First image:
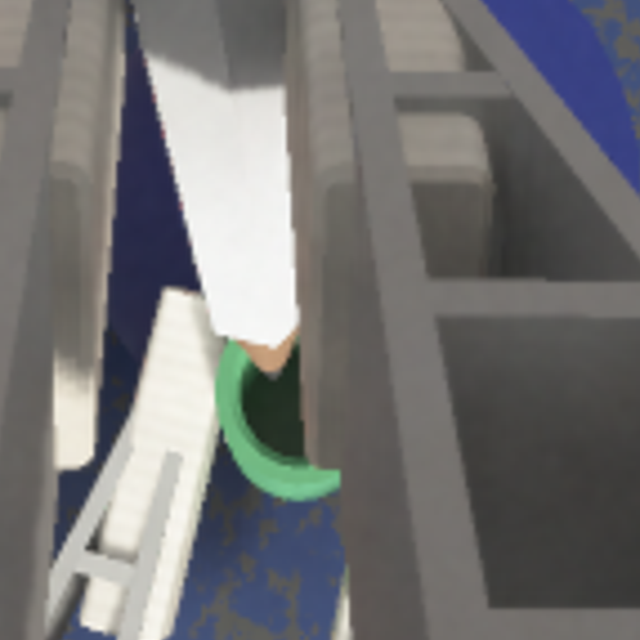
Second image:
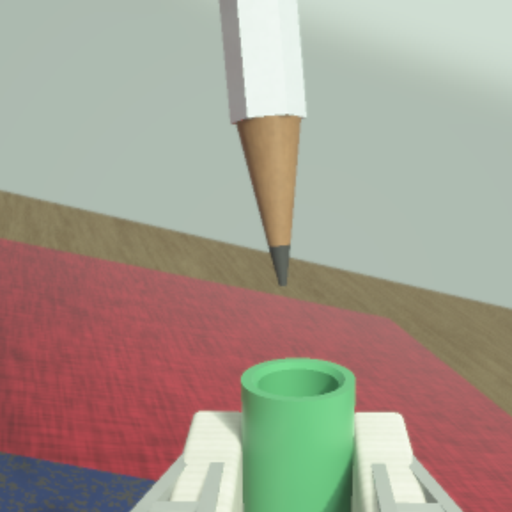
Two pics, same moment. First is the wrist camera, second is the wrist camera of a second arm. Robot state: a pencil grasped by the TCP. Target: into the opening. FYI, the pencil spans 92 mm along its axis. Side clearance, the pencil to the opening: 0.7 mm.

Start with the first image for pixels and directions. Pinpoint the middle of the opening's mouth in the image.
(298, 391)
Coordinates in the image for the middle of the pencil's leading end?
(274, 373)
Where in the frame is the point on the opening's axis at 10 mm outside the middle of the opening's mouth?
(298, 379)
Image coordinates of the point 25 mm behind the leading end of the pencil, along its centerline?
(255, 272)
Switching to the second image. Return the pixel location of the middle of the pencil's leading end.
(282, 286)
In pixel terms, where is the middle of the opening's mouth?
(298, 378)
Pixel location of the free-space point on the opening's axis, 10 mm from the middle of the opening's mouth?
(298, 309)
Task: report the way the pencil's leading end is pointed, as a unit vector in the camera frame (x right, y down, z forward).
[0.08, 0.99, 0.11]
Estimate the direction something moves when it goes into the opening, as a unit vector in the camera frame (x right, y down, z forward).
[-0.01, 0.96, 0.28]
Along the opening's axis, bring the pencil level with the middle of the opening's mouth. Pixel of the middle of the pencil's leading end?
(282, 379)
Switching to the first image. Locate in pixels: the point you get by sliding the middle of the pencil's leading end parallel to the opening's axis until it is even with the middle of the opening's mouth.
(275, 390)
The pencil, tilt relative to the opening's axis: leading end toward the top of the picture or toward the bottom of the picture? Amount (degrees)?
11 deg down
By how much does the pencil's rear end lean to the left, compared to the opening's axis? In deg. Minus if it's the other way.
3
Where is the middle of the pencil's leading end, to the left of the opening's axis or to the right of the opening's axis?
Left
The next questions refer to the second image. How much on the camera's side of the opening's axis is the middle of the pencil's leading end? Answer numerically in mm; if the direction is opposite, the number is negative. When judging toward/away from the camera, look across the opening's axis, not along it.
0.4
